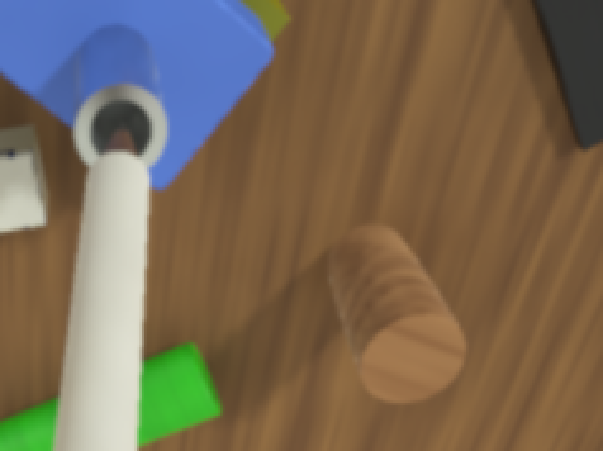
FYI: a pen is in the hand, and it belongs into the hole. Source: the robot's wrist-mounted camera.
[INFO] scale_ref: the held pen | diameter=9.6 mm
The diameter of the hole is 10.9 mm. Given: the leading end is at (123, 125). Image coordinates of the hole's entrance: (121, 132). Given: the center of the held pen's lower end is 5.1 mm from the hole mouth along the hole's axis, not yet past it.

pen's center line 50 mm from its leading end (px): (107, 310)
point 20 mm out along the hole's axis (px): (125, 179)
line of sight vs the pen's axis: 27°
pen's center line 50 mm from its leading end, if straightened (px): (136, 267)
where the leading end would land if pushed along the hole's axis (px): (121, 114)
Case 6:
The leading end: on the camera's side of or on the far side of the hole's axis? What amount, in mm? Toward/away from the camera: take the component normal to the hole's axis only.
camera's side, 3.0 mm
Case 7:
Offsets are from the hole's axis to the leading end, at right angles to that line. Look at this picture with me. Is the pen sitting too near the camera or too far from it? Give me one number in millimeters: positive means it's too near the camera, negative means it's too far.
+3.0 mm
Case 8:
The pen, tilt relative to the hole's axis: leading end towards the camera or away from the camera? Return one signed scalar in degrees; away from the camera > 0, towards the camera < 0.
-7
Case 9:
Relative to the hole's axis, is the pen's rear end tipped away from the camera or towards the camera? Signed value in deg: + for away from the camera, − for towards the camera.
7
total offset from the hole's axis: 3.0 mm
